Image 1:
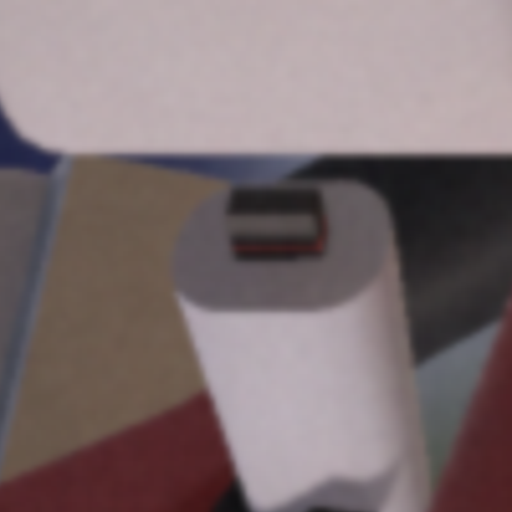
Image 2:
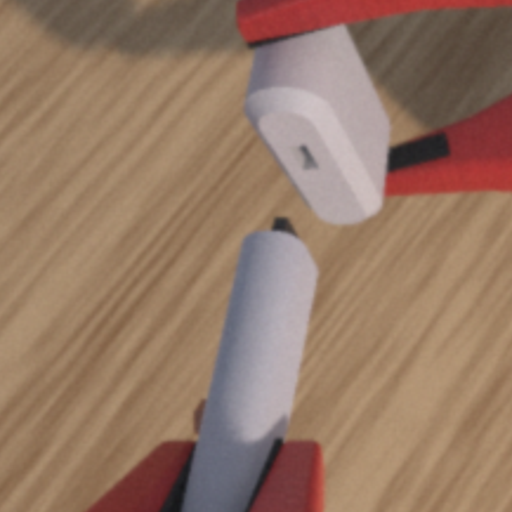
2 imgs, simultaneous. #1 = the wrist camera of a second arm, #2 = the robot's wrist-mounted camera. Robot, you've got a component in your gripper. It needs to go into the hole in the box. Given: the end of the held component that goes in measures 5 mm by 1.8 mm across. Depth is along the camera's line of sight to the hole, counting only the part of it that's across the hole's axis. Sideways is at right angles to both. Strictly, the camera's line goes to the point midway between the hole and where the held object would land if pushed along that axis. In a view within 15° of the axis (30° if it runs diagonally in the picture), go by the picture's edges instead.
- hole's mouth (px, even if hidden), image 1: [263, 68]
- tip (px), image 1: [271, 200]
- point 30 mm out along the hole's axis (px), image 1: [365, 350]
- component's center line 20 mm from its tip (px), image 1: [313, 373]
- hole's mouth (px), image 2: [304, 157]
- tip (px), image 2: [287, 227]
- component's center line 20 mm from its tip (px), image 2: [258, 365]
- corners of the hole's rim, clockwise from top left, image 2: [288, 146], [305, 145], [320, 168], [303, 169]
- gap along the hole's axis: 13 mm
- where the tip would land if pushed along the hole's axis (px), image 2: [299, 148]
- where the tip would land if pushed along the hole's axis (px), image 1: [222, 71]
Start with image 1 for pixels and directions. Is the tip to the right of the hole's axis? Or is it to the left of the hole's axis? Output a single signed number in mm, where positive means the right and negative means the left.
-2
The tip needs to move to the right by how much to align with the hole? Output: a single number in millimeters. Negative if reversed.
2
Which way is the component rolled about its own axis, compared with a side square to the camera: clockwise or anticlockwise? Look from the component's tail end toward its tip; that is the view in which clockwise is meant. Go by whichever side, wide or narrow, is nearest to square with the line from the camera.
anticlockwise
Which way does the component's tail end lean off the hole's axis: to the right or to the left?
left
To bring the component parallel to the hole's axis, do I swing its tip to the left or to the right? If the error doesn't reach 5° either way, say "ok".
ok
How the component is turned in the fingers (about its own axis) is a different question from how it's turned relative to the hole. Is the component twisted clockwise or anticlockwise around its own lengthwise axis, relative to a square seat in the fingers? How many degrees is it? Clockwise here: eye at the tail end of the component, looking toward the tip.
5° anticlockwise
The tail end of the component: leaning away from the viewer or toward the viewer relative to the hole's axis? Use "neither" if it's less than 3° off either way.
neither
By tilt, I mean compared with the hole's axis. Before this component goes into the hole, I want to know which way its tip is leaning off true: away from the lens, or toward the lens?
Toward the lens
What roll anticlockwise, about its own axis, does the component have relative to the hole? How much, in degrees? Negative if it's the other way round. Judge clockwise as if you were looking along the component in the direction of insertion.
-3
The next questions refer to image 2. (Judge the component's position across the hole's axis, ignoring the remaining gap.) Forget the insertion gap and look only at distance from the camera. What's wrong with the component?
Too close to the camera.
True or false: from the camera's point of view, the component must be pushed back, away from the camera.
True
